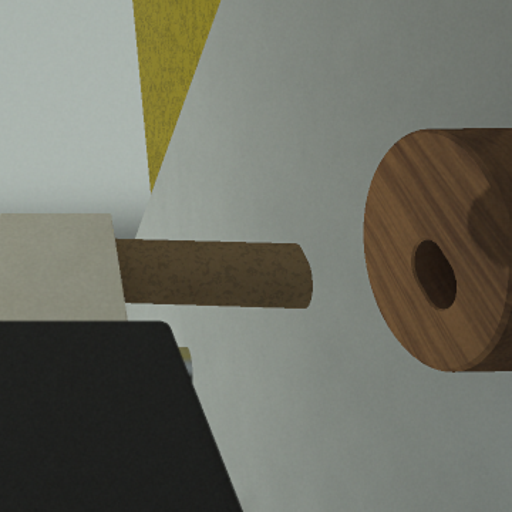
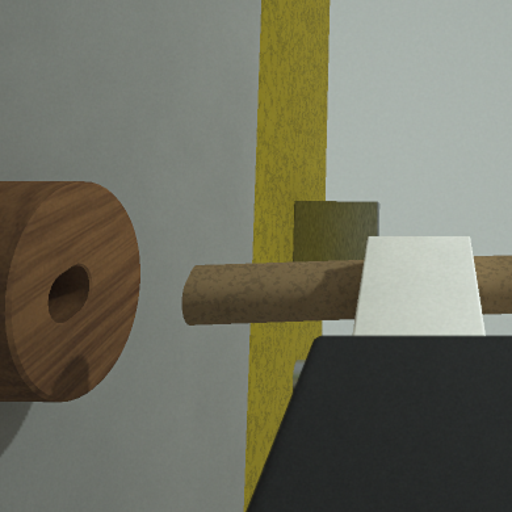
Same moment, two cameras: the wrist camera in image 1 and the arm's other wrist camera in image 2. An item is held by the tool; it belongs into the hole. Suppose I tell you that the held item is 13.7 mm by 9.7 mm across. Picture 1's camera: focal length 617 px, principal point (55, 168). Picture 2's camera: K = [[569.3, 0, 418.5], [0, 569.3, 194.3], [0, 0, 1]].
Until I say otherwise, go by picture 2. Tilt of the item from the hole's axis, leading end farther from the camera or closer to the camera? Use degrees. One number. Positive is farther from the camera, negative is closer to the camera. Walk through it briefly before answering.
If it were straight, the item would be seen about 68° from end-on
It's seen about 71° from end-on
Its back end leans 71 - 68 = 3° farther from the camera, so its leading end points closer to the camera
Answer: -3
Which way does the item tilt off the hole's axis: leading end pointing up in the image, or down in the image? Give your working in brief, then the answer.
Leading end at (193, 294)
50 mm back along its center line: (434, 286)
If it were straight, that would be at (435, 296)
The difference has a component of 10.5 px up in the image
At about 4.88 px/mm, that's 10.5 / 4.88 = 2.2 mm
Its back end leans asin(2.2 / 50) = 3° that way, so its leading end points down in the image
Answer: Down
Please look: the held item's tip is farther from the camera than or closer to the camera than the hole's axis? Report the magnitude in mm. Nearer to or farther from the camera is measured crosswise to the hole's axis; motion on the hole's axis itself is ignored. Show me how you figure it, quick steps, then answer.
Picture 2: leading end at (193, 294), hole at (71, 293)
Picture 1: leading end at (300, 275), hole at (432, 273)
Let g be the gap along the axis, d the offset away from picture 2's camera, and s the offset downward in picture 2
s ≈ 0.0 mm
In picture 2 it looks 21.6 mm out along the axis: 0.85 g + 0.53 d = 21.6
In picture 1 it looks -0.1 mm across the axis (down is positive): -0.98 d - 0.2 s = -0.1
Solving: g = 25.3 mm, d = 0.1 mm
Answer: 0.1 mm farther
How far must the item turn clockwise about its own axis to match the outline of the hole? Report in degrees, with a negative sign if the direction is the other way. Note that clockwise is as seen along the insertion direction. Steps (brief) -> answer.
Across its leading end, its midline runs from (188, 275) to (198, 312)
Matched to the hole, that would run from (190, 273) to (196, 315)
So it's rolled about 12° counterclockwise
Answer: 12
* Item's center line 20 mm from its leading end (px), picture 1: (194, 272)
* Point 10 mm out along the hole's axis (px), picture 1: (380, 274)
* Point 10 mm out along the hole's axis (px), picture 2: (119, 294)
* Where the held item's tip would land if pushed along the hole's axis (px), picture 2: (71, 293)
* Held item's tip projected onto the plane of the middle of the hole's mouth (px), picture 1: (432, 273)
